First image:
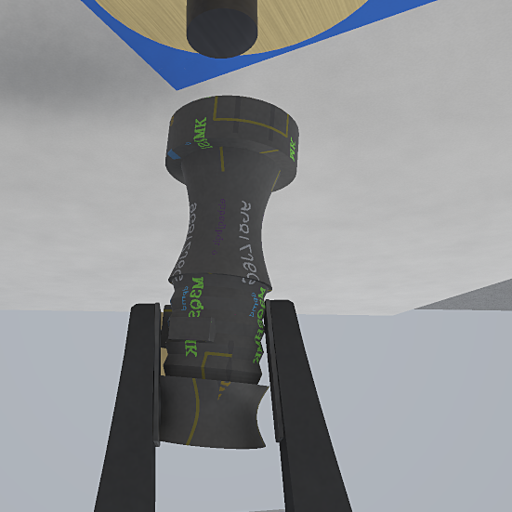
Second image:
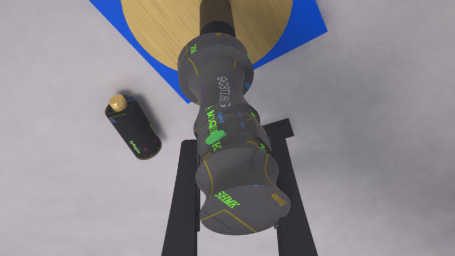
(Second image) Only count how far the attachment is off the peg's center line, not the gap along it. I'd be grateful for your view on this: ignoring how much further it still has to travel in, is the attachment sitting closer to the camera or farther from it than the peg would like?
closer
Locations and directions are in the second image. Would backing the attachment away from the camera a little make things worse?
No
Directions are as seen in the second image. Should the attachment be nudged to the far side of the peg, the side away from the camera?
Yes
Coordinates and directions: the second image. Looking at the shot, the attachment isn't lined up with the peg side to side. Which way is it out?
Left
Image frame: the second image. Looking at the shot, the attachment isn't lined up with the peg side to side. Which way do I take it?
Right
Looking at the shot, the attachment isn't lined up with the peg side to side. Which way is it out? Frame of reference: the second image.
Left
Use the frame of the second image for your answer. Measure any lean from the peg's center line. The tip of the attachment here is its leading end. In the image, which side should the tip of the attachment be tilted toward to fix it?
Right
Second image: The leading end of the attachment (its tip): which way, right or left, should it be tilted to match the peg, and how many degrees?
Right, 5°
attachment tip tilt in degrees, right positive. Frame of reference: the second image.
-5
